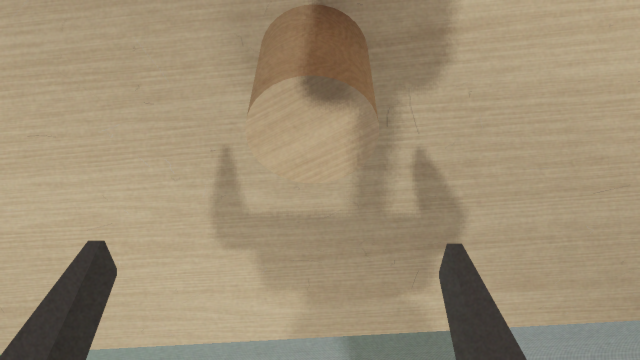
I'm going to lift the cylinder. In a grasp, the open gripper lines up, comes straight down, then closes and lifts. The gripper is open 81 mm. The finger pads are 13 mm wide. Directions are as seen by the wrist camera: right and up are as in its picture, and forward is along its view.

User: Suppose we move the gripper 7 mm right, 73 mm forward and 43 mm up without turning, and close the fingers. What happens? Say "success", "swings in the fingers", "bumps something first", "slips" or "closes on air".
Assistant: success

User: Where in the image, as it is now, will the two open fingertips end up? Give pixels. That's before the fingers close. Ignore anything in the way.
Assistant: [209, 116] and [414, 118]

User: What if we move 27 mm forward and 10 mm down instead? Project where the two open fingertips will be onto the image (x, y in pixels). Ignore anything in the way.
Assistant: [149, 274] and [420, 276]
